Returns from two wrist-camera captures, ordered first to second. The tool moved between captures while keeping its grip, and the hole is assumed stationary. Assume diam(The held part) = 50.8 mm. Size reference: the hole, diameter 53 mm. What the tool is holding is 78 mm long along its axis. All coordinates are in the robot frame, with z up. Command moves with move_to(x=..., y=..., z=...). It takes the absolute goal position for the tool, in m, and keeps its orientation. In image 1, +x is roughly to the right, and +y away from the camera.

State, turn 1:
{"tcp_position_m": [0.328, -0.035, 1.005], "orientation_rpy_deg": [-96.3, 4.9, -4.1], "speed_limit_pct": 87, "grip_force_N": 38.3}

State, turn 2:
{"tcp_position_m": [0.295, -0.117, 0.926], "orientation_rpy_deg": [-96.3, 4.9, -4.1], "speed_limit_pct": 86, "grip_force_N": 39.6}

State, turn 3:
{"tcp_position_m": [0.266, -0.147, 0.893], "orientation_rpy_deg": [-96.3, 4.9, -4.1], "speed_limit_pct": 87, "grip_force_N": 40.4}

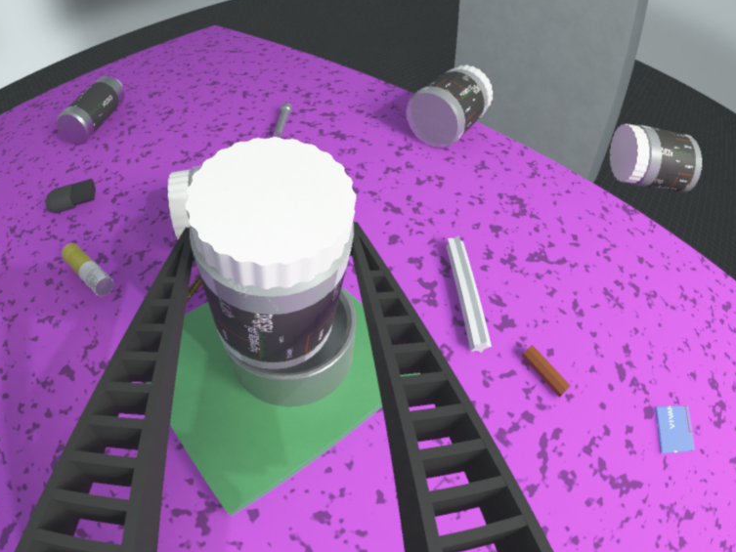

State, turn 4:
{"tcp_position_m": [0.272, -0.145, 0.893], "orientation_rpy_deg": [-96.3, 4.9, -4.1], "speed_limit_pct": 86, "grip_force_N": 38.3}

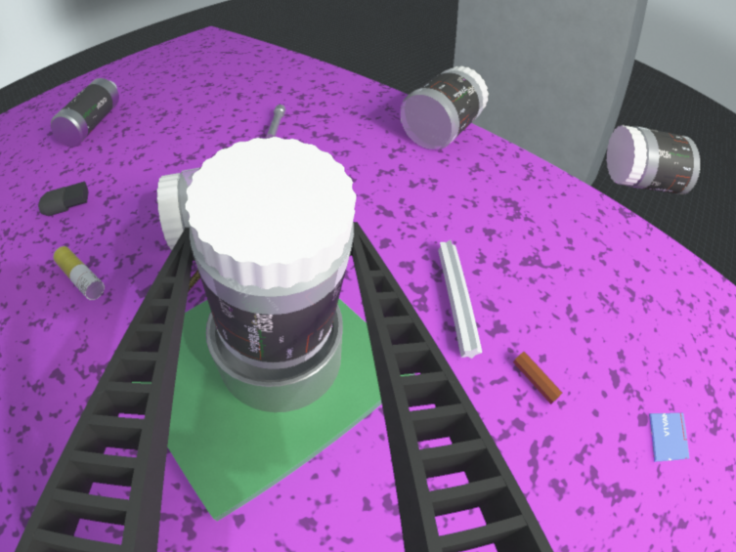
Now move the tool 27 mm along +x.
move_to(x=0.299, y=-0.145, z=0.893)
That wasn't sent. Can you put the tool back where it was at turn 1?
move_to(x=0.328, y=-0.035, z=1.005)
